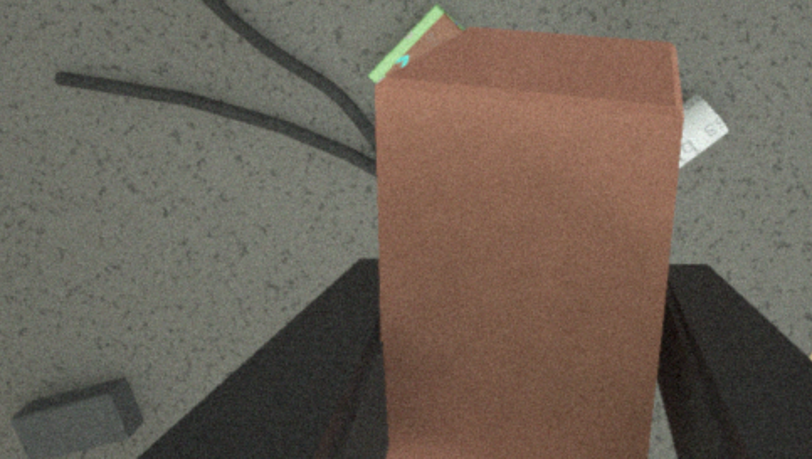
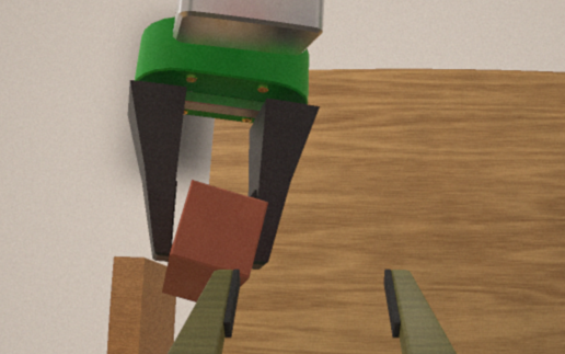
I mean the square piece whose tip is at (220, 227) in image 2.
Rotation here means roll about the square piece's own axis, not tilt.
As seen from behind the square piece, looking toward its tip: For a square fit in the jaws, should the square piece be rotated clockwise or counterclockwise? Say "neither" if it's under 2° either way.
clockwise
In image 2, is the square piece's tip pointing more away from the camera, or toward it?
toward
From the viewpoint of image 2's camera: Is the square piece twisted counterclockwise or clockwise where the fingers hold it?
clockwise
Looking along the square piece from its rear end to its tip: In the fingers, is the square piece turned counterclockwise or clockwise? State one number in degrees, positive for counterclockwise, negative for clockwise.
12
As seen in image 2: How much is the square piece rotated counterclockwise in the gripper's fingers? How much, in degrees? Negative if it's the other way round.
-12
